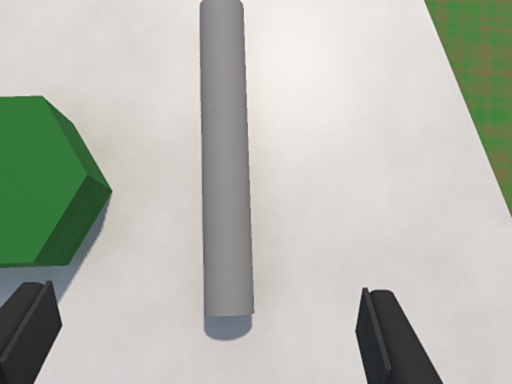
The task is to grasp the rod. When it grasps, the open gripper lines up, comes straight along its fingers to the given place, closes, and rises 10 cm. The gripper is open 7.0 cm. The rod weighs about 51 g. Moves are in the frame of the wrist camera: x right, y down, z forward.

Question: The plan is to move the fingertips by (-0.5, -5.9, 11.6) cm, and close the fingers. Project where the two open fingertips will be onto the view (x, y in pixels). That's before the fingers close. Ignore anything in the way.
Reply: (149, 122) and (295, 126)

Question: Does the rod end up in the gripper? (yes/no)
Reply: yes
